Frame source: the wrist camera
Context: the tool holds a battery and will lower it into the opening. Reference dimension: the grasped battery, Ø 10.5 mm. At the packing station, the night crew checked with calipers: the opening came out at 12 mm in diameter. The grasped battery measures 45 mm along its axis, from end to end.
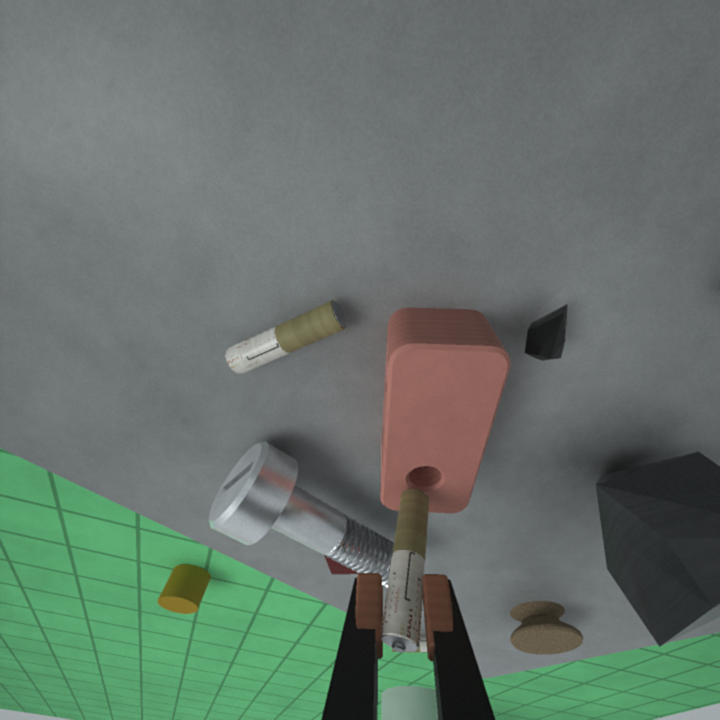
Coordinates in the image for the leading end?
x=415, y=497

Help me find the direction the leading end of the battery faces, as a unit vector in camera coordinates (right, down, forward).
[0.23, -0.55, 0.81]

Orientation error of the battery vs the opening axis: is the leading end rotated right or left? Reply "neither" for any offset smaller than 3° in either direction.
Right

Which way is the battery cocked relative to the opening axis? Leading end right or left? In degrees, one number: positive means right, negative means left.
10

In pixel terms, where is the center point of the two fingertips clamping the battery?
x=402, y=582

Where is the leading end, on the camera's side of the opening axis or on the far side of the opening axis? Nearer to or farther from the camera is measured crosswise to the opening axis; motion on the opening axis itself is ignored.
Far side

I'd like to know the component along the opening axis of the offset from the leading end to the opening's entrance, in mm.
1.9 mm

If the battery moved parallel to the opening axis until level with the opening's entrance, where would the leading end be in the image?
x=414, y=492

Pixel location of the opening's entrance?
x=425, y=479

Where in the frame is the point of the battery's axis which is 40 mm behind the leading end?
x=401, y=625
